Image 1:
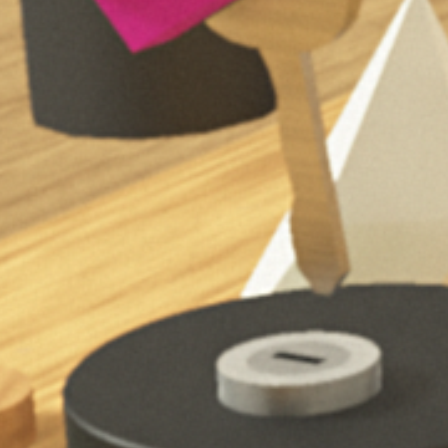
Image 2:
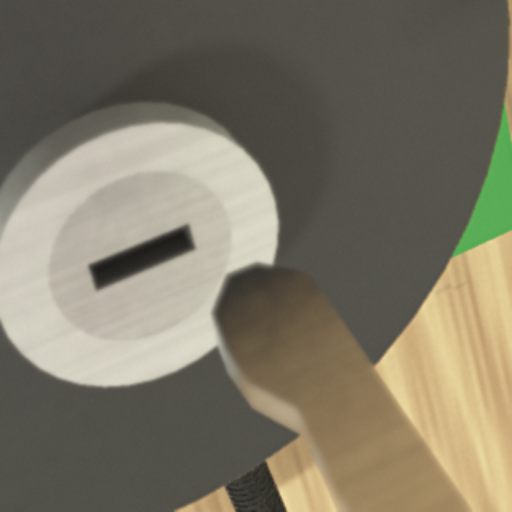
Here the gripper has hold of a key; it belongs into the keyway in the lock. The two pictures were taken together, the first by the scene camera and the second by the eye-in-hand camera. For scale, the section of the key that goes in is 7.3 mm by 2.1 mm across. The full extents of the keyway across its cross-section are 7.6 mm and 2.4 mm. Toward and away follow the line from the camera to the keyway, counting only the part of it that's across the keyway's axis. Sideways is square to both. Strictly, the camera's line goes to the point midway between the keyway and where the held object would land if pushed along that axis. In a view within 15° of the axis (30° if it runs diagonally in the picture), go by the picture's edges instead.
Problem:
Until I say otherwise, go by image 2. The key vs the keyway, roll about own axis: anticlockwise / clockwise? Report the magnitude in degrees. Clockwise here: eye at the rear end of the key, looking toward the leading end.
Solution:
2 degrees clockwise
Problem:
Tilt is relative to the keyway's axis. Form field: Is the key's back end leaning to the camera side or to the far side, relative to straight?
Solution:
The back end leans 9° to the far side.
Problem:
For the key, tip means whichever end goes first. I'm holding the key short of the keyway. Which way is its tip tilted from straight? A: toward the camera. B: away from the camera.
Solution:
A
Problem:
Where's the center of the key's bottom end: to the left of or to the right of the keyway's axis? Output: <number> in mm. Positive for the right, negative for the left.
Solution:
4.7
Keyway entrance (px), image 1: (298, 358)
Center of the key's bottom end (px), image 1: (327, 290)
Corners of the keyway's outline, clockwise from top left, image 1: (269, 357), (280, 351), (328, 359), (316, 365)
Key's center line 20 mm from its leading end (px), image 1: (300, 147)
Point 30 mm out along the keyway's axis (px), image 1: (281, 133)
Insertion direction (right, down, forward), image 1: [0.02, 0.96, 0.28]
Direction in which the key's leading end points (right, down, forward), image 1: [0.10, 0.90, 0.42]
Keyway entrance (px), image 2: (142, 256)
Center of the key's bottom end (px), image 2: (243, 279)
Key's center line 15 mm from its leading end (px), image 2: (334, 426)
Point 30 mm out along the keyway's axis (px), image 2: (294, 499)
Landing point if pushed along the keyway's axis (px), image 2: (200, 220)
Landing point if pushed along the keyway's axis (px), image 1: (332, 360)
